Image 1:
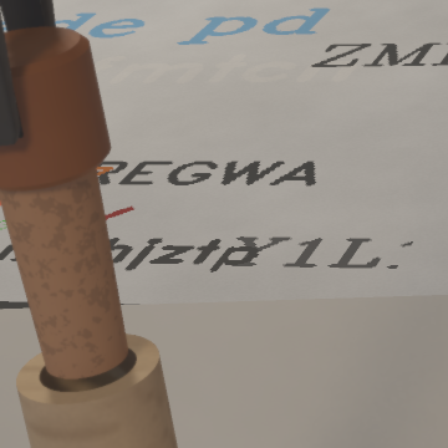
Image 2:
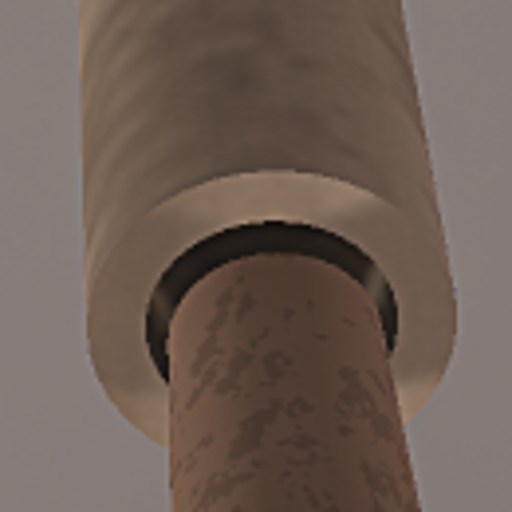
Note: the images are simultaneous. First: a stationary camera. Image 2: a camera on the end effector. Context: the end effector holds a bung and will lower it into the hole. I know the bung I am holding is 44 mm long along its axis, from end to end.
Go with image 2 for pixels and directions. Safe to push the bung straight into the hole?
Yes. It's lined up and straight, so guide it straight in.
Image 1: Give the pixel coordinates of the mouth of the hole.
[88, 367]
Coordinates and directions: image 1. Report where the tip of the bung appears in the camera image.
[87, 358]
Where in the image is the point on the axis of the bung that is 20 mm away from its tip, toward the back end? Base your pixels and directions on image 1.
[57, 222]
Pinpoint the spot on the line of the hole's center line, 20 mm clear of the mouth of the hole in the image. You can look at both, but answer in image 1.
[59, 232]
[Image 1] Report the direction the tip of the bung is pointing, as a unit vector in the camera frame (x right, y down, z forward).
[0.10, 0.92, 0.39]
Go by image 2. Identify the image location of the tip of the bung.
[275, 341]
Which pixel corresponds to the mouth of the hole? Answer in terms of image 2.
[271, 325]
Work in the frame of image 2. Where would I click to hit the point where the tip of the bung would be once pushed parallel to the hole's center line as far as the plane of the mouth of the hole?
[273, 322]
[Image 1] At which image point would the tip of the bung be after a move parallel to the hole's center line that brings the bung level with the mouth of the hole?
[89, 367]
